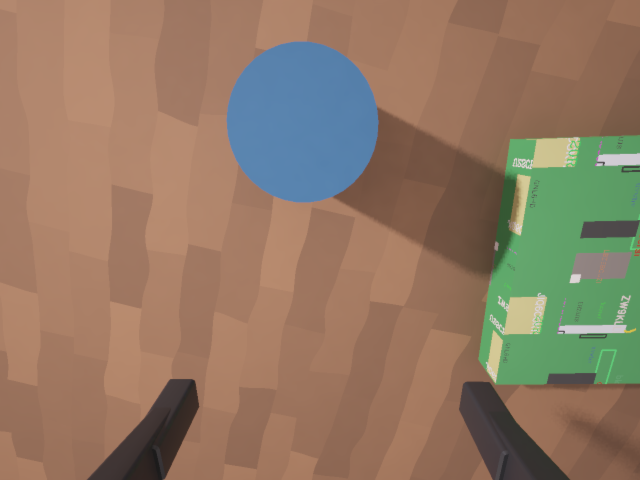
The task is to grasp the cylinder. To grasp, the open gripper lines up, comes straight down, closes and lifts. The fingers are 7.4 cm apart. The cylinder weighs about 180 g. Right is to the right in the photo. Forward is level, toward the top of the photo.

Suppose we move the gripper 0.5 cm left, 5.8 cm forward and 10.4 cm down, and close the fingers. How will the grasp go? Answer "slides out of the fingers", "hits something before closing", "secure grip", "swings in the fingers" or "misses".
secure grip

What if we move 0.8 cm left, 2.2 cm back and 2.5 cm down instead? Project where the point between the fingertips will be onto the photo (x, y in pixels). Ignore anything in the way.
(307, 389)

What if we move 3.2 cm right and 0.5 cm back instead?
(438, 409)

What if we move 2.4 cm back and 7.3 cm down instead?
(327, 324)

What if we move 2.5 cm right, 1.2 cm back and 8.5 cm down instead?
(373, 293)

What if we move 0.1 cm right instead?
(332, 394)

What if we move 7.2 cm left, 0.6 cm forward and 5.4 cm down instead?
(166, 287)

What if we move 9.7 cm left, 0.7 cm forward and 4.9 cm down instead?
(101, 289)

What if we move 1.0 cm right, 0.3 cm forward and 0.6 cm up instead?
(364, 403)
